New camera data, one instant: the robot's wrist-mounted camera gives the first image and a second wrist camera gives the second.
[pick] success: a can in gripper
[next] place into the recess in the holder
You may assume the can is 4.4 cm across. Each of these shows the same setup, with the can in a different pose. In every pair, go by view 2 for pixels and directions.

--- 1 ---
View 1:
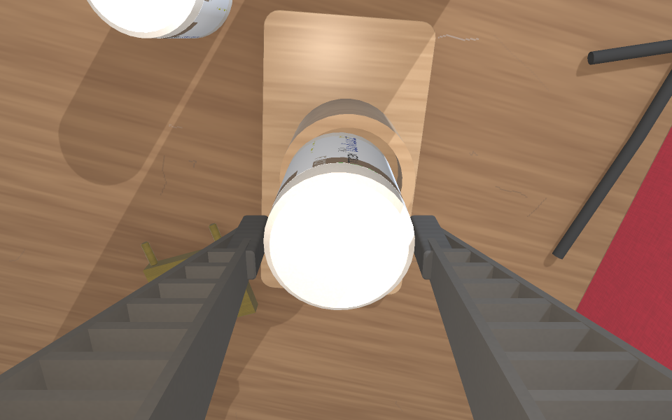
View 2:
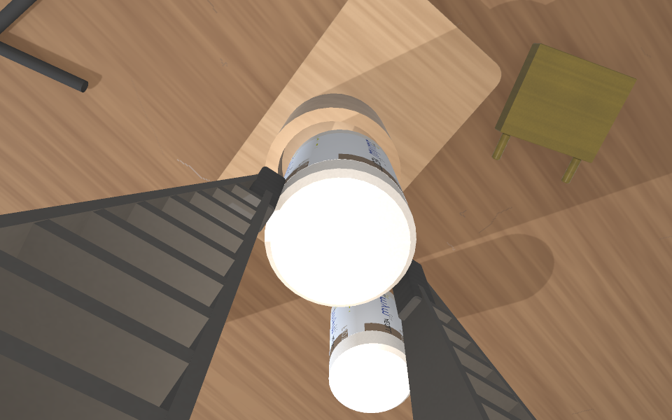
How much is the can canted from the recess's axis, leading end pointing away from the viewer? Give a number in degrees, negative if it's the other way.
0
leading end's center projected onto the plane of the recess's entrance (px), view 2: [340, 180]

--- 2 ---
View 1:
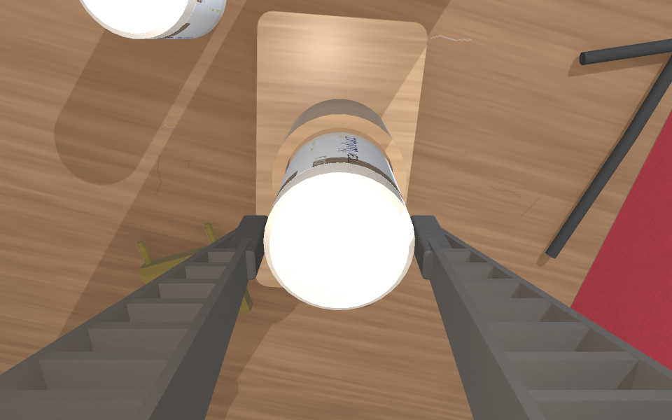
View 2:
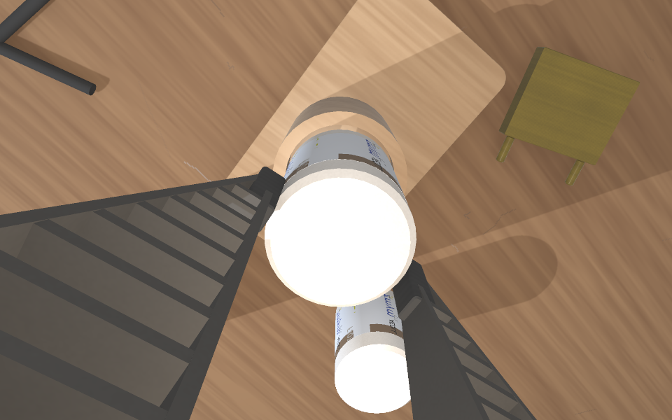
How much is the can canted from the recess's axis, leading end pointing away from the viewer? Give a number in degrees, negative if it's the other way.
0
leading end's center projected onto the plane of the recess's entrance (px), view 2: [340, 179]

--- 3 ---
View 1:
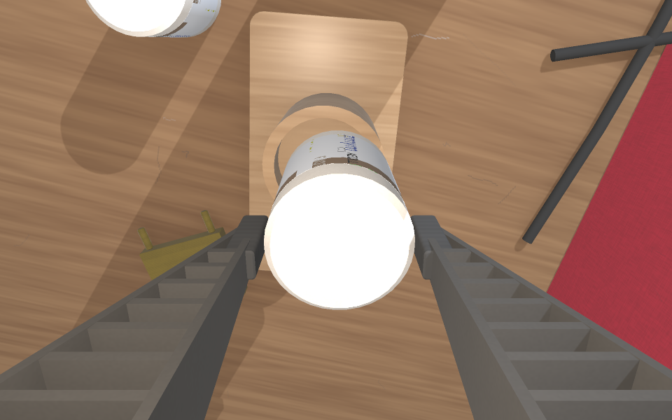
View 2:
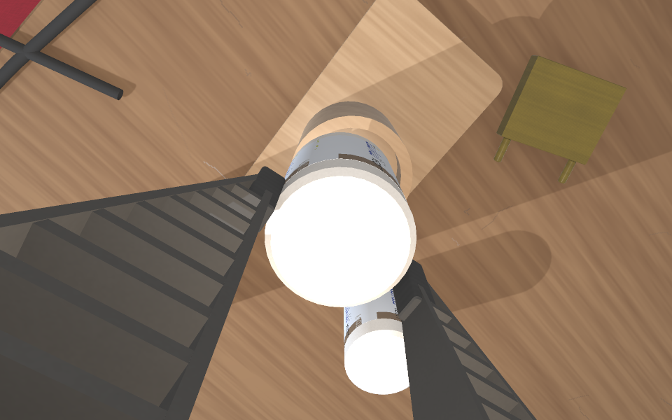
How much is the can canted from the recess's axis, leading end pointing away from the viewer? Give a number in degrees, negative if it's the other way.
1
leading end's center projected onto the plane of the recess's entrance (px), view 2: [340, 170]

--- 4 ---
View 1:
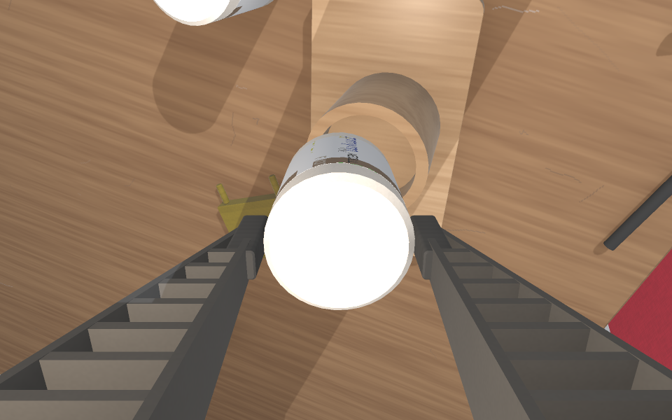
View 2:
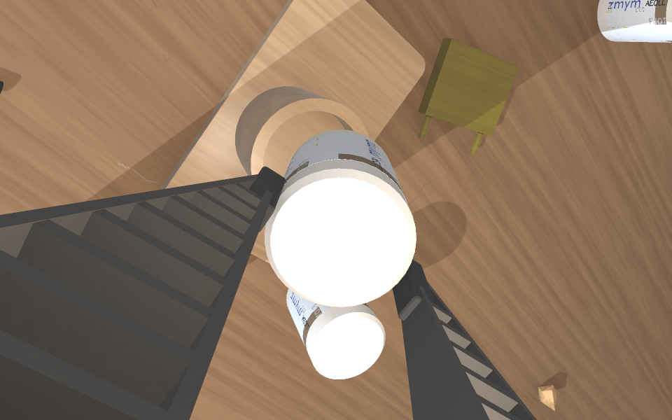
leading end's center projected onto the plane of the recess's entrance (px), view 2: [324, 168]
